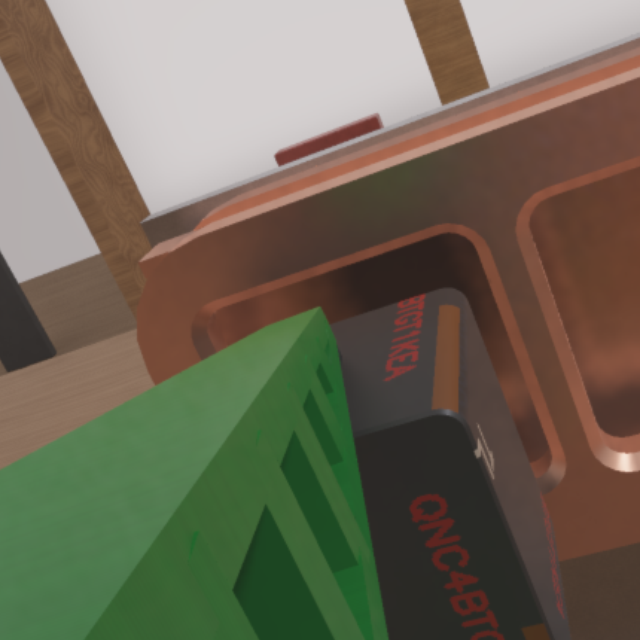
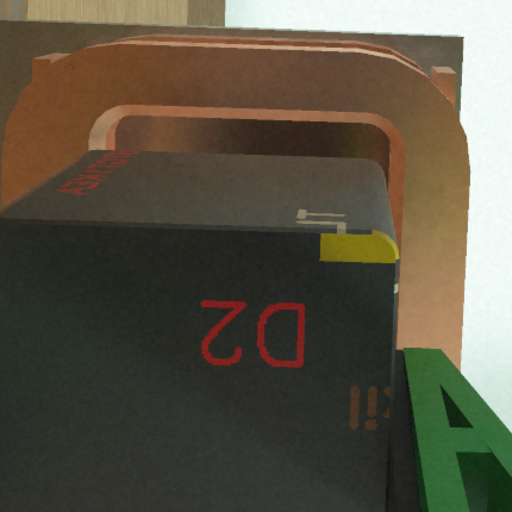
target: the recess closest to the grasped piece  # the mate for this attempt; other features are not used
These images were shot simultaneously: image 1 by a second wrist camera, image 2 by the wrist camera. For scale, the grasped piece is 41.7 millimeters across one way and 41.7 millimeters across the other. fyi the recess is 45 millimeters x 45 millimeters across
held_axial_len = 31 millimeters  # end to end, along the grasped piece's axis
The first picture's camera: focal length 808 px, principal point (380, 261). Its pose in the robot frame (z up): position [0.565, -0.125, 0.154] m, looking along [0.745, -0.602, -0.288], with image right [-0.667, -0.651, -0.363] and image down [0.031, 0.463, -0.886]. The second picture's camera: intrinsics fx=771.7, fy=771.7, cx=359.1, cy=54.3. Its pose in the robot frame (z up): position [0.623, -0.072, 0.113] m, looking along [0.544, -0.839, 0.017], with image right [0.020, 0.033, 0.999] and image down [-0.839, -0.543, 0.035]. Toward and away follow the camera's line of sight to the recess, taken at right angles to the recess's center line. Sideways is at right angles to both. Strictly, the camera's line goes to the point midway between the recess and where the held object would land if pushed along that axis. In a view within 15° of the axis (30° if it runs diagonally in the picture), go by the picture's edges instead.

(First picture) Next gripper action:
It's lined up and straight, so slide it straight in.
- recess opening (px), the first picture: (379, 401)
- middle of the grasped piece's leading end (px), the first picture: (370, 455)
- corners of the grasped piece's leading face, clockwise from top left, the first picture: (177, 372), (460, 281), (558, 536), (295, 601)
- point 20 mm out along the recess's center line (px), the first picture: (365, 476)
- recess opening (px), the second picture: (244, 262)
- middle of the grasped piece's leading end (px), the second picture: (228, 302)
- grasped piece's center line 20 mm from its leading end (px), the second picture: (200, 375)
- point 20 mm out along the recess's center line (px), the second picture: (224, 317)
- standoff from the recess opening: 15 mm
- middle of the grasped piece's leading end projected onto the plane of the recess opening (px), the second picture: (243, 262)
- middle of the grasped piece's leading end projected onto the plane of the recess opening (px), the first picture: (380, 402)
